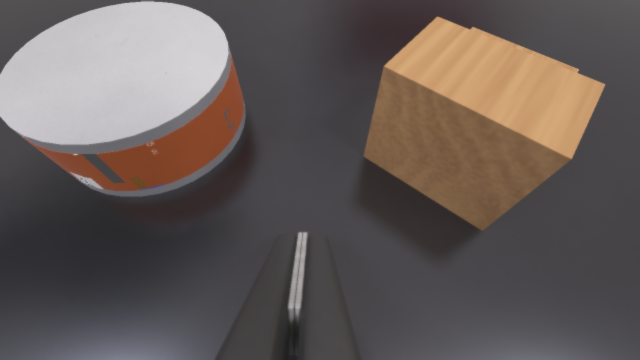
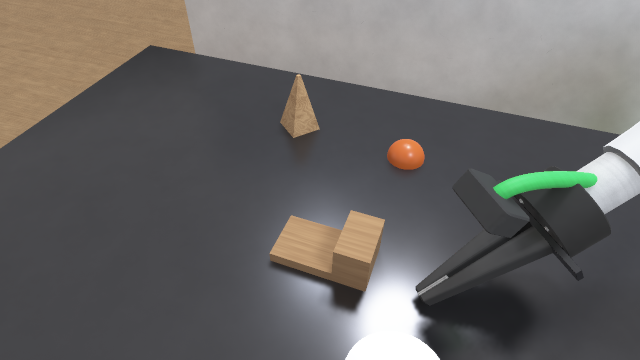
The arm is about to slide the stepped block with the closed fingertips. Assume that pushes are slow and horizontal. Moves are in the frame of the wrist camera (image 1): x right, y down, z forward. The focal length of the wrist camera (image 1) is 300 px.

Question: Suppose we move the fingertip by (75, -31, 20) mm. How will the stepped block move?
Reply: It slides, and turns counterclockwise by about 25° (seen from above).
